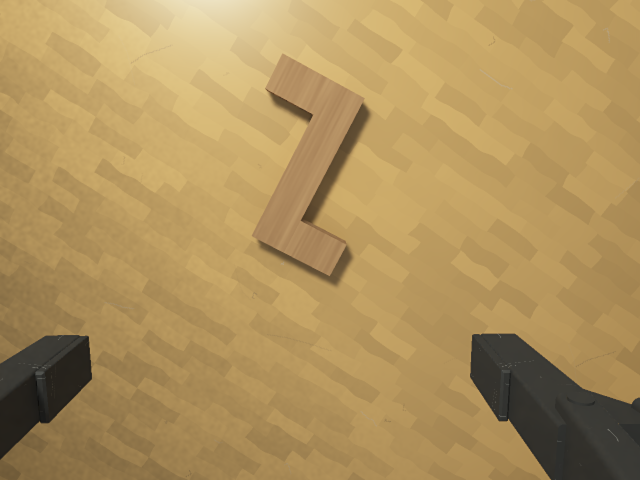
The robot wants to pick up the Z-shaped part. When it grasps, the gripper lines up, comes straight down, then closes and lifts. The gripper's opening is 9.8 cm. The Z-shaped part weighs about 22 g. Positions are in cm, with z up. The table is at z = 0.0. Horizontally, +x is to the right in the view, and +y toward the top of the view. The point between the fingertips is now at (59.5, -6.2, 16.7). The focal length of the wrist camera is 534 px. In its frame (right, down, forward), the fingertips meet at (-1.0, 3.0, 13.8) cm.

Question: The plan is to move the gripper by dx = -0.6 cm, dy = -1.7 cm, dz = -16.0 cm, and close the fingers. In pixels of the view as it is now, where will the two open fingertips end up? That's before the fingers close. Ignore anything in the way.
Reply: (202, 276) and (378, 275)

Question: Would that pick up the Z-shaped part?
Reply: No.

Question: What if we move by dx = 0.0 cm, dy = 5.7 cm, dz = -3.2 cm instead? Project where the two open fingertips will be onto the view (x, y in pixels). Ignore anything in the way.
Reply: (122, 134) and (449, 133)

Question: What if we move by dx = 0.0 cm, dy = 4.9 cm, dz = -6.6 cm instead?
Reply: (157, 159) and (426, 159)
